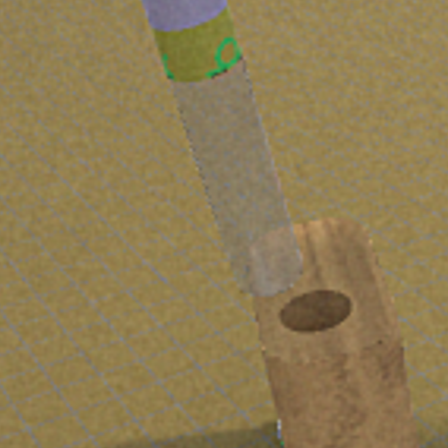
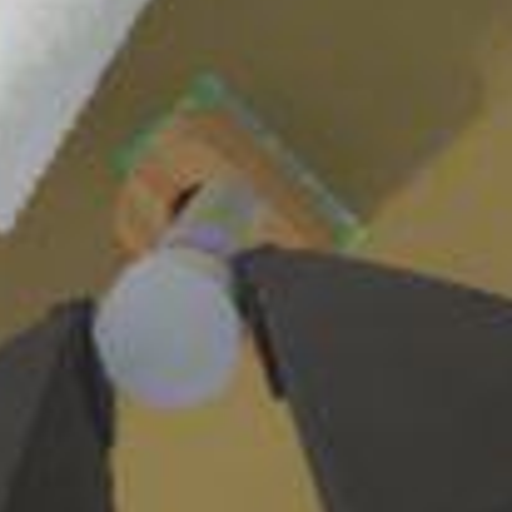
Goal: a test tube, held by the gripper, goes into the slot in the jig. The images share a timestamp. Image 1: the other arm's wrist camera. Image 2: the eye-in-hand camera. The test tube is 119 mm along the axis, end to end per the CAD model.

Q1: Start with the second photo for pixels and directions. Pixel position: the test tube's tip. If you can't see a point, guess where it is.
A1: [227, 209]
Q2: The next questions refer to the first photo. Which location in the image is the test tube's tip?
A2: [270, 276]
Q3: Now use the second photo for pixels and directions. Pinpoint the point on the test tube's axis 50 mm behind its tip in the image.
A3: [210, 246]
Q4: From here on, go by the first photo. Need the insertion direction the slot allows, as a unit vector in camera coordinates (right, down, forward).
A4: [0.17, 0.87, 0.47]
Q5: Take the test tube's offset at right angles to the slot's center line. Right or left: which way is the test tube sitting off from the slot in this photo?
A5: left
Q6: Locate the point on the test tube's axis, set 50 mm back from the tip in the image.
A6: [215, 99]
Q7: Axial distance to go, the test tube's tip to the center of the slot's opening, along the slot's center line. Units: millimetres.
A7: 12.0 mm
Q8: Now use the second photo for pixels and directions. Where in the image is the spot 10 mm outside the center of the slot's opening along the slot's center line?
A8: [200, 230]
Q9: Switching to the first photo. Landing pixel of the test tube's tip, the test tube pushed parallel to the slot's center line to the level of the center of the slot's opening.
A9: [279, 317]
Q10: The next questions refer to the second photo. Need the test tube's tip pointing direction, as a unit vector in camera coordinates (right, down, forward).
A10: [0.18, -0.14, 0.97]
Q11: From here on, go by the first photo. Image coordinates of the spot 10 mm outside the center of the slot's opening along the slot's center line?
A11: [308, 276]
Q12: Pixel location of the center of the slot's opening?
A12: [315, 310]
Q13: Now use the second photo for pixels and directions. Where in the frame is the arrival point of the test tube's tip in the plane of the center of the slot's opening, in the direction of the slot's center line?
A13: [230, 197]
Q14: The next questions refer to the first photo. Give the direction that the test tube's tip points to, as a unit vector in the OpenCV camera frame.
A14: [0.22, 0.81, 0.55]
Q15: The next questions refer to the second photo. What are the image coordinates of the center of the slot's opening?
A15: [203, 219]
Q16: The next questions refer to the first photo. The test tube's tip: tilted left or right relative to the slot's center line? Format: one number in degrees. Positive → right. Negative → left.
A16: 4
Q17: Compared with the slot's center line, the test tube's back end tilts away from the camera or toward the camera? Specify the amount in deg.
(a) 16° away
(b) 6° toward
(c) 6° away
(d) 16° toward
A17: b
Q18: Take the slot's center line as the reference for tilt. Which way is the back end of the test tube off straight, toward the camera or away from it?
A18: Toward the camera, by 6°.
